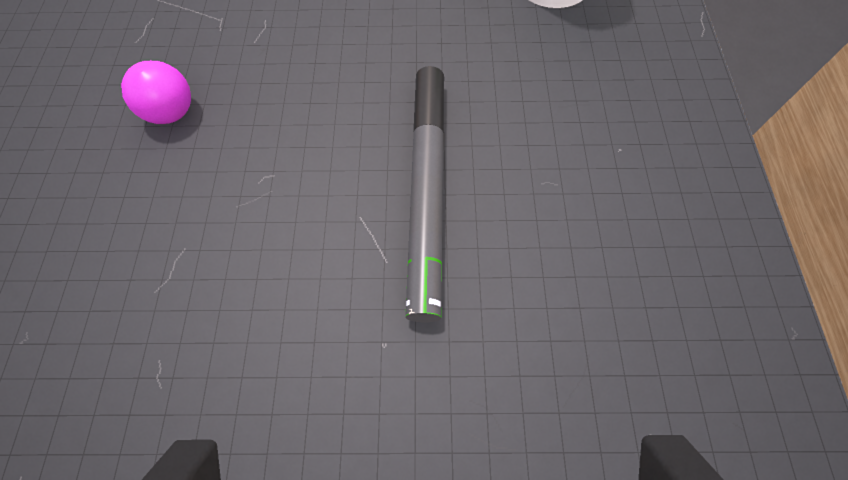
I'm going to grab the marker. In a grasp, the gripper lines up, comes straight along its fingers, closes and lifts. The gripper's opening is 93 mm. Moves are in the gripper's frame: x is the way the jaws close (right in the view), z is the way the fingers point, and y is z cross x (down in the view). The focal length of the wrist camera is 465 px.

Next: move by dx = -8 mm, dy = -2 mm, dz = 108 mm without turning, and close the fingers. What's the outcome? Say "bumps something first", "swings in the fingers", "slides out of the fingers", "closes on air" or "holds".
holds

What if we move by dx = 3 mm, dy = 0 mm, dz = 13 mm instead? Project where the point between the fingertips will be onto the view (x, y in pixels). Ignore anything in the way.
(442, 429)

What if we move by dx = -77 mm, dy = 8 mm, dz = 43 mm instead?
(185, 398)

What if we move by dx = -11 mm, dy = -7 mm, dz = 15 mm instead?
(384, 398)

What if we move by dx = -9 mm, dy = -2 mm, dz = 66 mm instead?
(402, 338)
